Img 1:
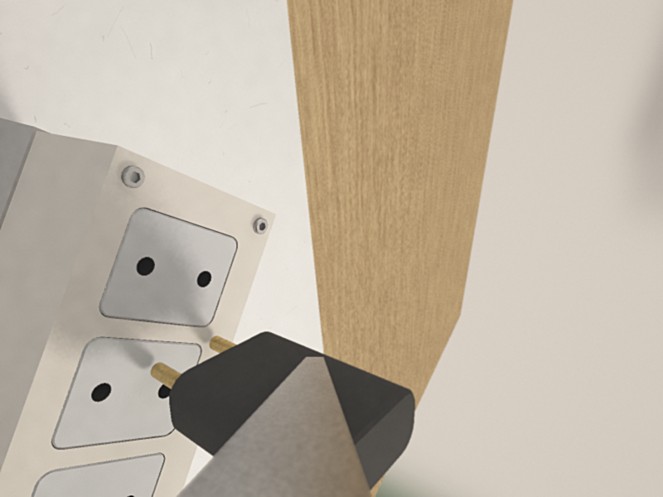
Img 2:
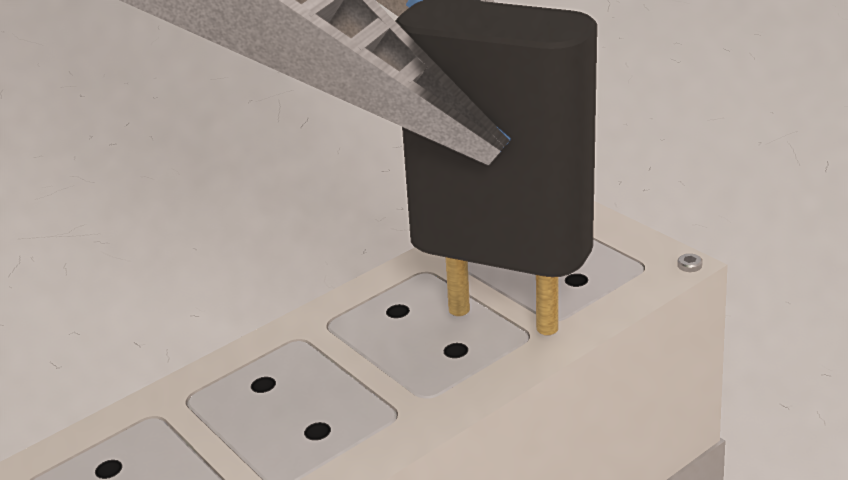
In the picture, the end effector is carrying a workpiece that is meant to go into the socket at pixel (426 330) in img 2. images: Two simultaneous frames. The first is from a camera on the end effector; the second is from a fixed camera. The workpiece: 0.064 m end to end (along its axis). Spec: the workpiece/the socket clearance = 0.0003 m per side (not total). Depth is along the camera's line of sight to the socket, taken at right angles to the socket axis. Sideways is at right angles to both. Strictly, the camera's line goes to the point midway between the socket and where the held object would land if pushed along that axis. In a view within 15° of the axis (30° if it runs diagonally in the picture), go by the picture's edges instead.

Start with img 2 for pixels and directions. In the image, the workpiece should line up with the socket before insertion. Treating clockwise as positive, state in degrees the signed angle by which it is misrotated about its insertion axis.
-27°
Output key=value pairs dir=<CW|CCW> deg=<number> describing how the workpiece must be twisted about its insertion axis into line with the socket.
dir=CW deg=27
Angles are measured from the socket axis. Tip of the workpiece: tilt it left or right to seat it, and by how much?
Right by 3°
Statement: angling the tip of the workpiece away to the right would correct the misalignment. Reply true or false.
true
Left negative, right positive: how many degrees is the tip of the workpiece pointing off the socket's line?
-3°
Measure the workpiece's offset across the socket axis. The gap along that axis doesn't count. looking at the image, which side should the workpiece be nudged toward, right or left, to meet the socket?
left
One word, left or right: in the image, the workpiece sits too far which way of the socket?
right
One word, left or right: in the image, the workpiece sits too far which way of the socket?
right
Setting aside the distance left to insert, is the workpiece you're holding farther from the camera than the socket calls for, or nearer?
Nearer
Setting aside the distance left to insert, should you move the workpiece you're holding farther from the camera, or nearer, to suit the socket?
Farther
